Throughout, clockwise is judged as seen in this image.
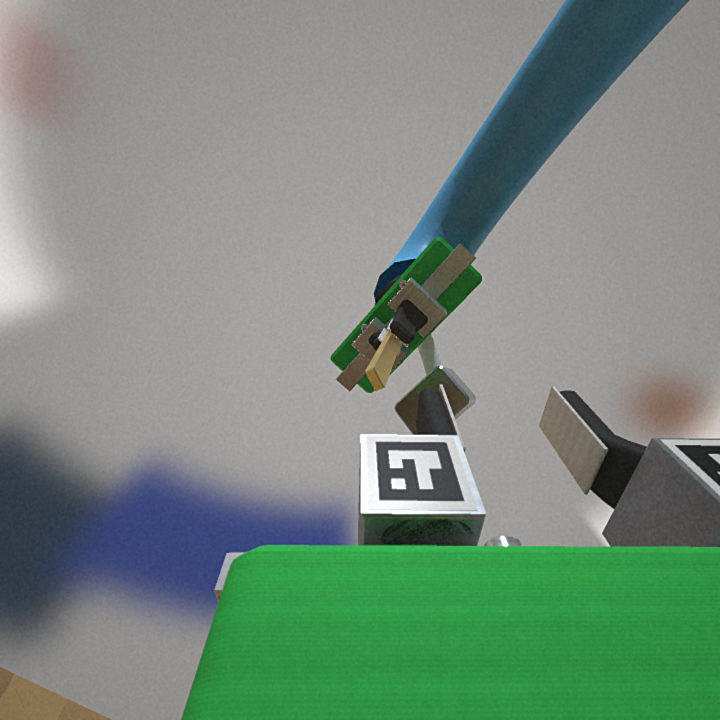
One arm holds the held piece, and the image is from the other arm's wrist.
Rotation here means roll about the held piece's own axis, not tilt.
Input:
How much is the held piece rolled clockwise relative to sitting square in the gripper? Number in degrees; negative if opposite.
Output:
21
